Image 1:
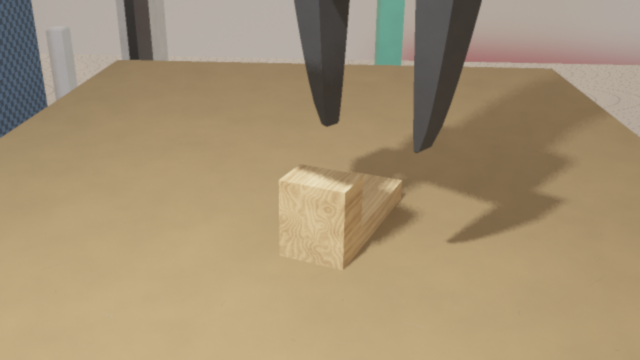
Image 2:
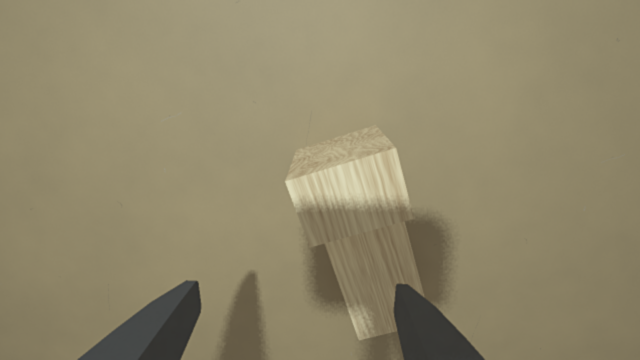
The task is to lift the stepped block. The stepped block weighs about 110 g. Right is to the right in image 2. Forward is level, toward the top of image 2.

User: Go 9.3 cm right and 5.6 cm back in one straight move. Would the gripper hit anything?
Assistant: No.
